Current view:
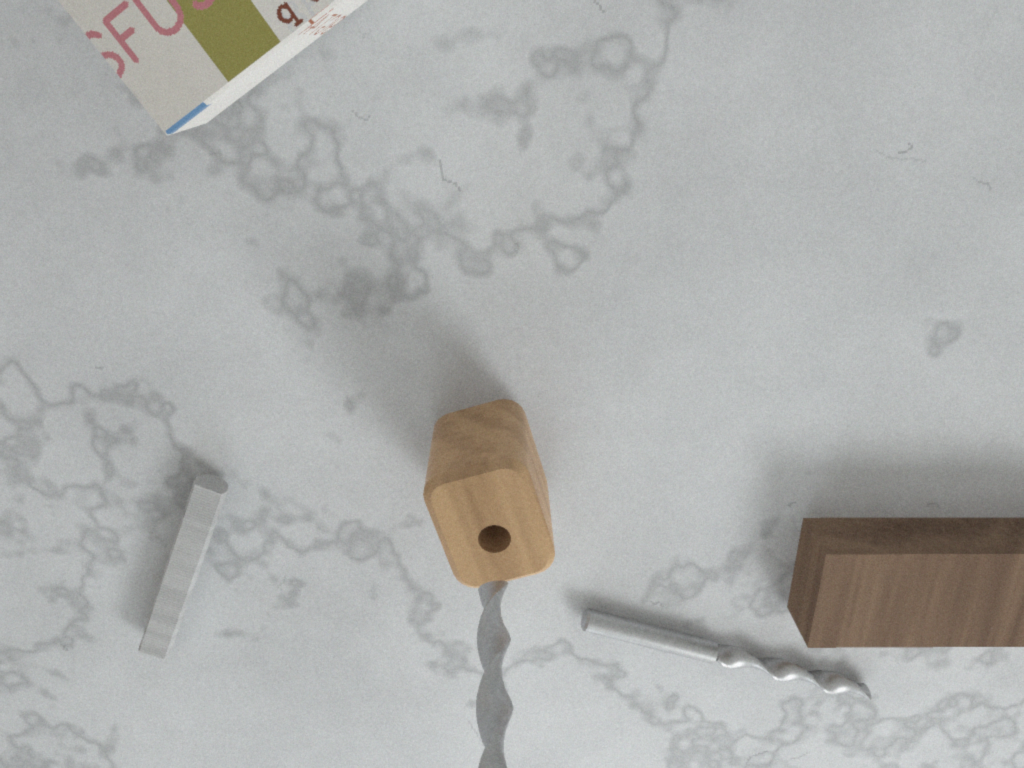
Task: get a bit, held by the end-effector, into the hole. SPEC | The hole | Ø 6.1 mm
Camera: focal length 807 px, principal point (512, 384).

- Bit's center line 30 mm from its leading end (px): (494, 734)
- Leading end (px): (493, 586)
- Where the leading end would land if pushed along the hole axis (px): (493, 539)

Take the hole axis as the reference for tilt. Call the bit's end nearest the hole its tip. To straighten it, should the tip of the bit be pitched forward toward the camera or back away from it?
The tip should be pitched back away from the camera.

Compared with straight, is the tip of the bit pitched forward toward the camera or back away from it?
The tip is pitched forward toward the camera.
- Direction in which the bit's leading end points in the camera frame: [-0.03, -0.44, 0.90]
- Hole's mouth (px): (494, 539)

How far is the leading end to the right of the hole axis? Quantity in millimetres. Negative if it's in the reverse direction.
-0.2
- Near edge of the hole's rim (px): (494, 525)
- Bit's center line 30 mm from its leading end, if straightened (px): (492, 726)

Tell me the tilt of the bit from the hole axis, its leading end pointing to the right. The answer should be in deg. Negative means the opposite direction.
-1
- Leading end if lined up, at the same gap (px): (494, 585)
